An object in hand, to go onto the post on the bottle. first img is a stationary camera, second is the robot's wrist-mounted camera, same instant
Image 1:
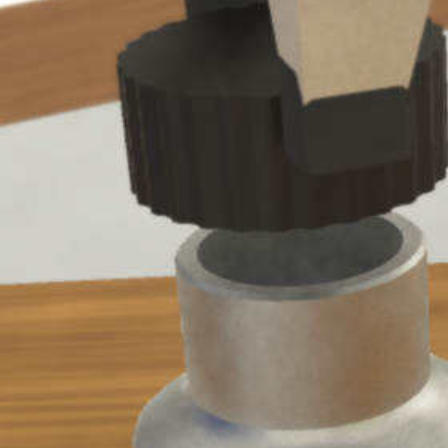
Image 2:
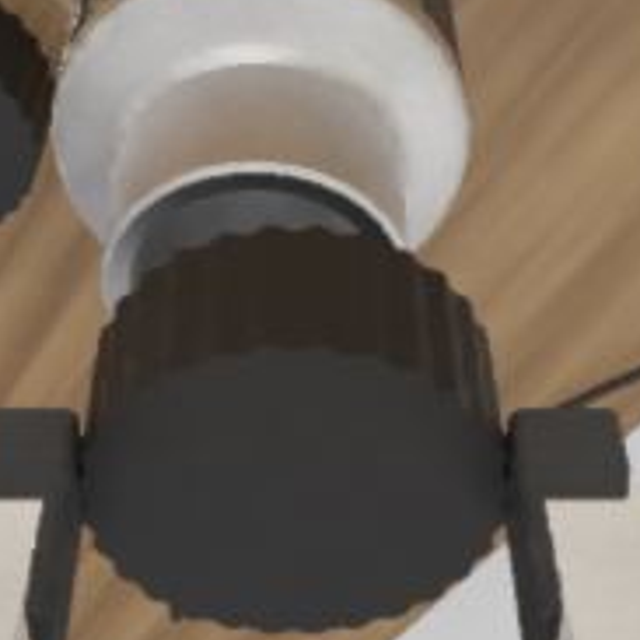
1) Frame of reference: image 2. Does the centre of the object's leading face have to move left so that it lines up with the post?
yes

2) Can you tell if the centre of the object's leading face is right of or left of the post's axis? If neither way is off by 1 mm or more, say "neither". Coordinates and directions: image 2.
right

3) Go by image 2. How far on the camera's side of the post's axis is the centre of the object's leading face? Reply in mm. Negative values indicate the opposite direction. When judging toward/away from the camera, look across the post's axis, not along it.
-2
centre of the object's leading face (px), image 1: (289, 172)
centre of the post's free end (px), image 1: (299, 244)
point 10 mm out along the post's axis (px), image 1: (294, 172)
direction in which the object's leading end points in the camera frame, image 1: [0.08, 0.85, 0.52]
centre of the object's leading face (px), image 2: (293, 380)
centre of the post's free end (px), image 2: (256, 292)
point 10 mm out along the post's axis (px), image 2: (254, 357)
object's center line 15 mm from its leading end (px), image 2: (293, 493)
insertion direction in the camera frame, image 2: [0.00, -0.64, 0.77]
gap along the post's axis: 12 mm
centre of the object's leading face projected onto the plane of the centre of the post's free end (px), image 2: (293, 303)
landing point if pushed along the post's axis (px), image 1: (295, 257)
